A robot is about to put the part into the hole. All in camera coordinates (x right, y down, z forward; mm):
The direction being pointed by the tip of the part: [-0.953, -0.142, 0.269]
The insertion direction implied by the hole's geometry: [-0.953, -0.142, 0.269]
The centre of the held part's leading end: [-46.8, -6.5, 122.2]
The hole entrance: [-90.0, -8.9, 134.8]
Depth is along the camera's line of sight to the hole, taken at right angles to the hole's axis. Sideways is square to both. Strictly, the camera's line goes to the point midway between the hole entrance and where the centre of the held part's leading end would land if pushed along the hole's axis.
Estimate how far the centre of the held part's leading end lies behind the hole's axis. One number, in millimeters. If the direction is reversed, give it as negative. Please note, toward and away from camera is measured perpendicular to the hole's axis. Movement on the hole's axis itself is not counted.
-0.6
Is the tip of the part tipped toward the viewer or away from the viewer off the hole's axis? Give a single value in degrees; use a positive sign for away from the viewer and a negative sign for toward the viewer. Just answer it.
0.0
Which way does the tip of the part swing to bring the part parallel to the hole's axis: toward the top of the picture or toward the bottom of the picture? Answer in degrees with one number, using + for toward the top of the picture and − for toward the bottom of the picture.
0.0
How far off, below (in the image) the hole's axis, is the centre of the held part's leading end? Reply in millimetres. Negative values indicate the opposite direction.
-3.9
